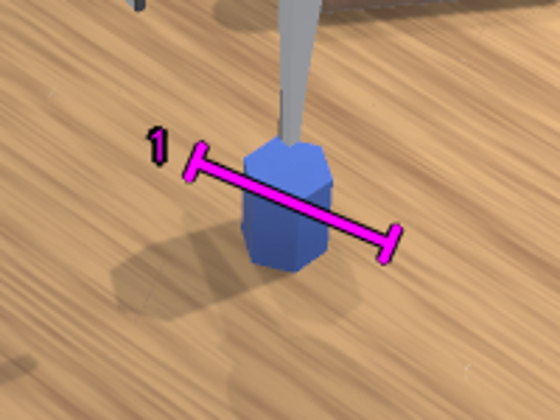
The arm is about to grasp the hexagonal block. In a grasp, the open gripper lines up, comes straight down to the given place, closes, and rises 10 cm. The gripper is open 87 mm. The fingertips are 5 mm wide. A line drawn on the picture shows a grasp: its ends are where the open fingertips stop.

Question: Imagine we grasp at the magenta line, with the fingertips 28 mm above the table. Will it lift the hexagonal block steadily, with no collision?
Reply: Yes
